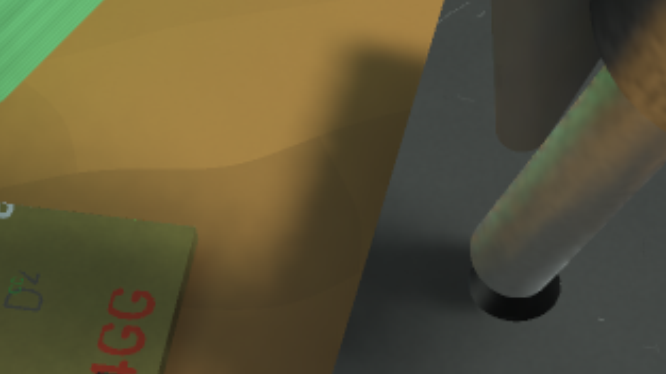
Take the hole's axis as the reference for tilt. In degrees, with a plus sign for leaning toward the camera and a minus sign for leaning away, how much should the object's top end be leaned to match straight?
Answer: -12°
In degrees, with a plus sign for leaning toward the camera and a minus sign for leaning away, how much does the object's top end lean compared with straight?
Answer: +12°
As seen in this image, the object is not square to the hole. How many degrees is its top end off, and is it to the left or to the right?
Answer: 18 degrees, to the right
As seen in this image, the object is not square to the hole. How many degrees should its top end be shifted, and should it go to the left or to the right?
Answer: 18 degrees, to the left
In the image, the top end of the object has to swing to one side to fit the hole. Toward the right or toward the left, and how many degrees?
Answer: Toward the left, 18°
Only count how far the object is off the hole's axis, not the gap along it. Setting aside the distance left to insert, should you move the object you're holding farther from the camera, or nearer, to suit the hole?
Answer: Farther
